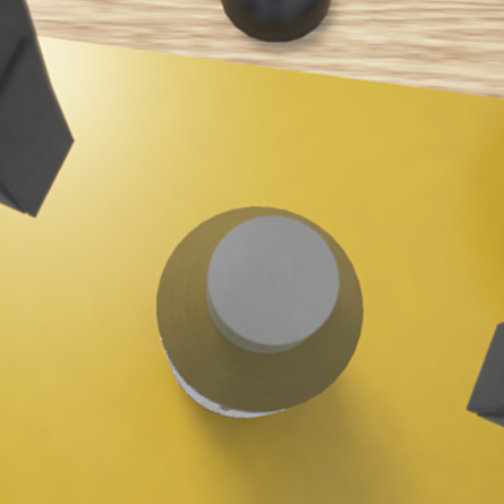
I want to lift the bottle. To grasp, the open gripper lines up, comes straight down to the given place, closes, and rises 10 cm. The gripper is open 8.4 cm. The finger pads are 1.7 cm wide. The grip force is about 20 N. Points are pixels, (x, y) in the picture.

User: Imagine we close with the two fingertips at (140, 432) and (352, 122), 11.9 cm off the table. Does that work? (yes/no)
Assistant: yes
